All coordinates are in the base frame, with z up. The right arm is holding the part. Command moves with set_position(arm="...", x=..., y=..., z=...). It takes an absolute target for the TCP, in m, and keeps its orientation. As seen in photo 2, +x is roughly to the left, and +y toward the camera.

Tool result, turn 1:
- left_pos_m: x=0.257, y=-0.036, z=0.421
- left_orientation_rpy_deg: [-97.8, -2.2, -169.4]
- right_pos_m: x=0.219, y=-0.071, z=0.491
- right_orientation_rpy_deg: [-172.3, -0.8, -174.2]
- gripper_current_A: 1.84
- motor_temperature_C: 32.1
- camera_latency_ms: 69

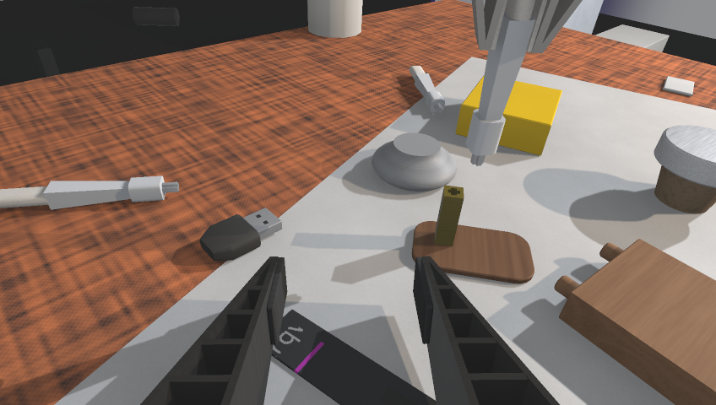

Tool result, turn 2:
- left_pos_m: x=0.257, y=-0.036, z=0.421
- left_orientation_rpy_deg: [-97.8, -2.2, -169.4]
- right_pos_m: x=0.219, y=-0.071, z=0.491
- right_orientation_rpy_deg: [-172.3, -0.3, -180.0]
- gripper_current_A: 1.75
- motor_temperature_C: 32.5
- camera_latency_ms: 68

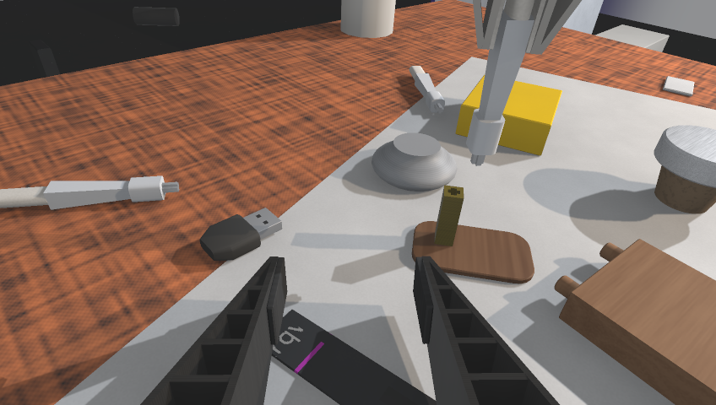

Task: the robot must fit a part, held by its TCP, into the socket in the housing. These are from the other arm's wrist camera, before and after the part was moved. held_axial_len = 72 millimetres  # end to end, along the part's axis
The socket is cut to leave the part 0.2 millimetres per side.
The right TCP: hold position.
set_position(arm="right", x=0.219, y=-0.071, z=0.491)
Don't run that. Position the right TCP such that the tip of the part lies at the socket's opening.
set_position(arm="right", x=0.225, y=-0.071, z=0.477)
